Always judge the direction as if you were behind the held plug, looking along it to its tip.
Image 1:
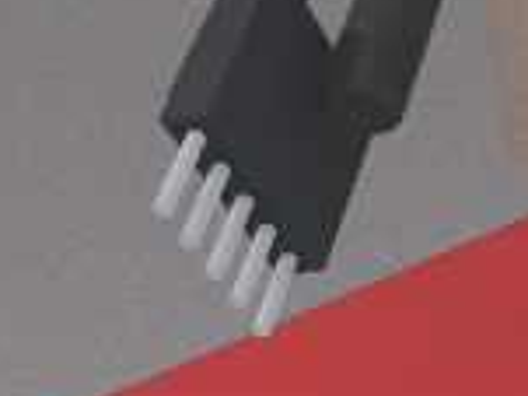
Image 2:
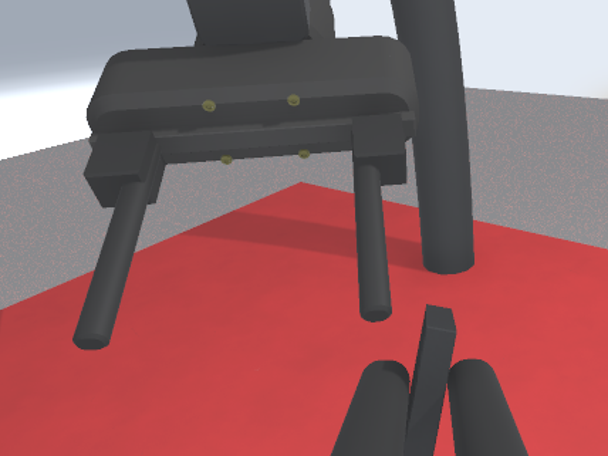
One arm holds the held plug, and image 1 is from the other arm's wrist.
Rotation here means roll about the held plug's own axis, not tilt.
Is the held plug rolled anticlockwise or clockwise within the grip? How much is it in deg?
Clockwise, 11 degrees
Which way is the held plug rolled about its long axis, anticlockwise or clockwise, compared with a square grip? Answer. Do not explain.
Clockwise
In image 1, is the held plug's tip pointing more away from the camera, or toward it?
Toward
